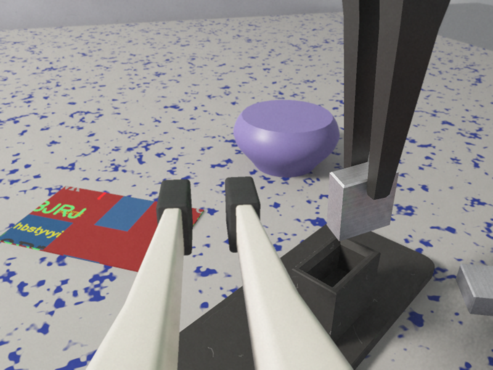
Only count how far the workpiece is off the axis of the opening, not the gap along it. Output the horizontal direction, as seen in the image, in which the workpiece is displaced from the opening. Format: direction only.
right
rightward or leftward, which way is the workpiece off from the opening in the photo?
rightward
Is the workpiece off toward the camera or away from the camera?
away from the camera
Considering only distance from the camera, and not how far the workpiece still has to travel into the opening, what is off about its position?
It is too far from the camera
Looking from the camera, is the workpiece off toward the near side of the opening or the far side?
Far side
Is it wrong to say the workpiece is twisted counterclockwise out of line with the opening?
Yes
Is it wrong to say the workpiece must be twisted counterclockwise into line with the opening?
No
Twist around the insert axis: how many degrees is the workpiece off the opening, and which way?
28°, clockwise
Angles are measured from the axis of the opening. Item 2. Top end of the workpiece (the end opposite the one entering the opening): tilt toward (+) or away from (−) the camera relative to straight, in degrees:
8°
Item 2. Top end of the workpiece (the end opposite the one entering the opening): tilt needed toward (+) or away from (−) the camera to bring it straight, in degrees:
-8°
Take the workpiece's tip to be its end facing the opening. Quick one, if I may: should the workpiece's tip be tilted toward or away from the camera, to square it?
Toward
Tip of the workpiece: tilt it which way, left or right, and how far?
2° to the left
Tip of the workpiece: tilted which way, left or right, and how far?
2° to the right
